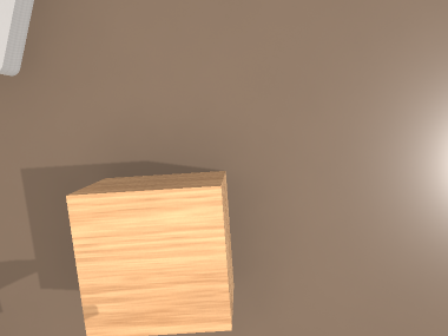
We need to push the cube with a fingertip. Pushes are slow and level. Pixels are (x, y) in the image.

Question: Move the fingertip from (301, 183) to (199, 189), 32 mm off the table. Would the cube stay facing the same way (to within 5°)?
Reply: No.
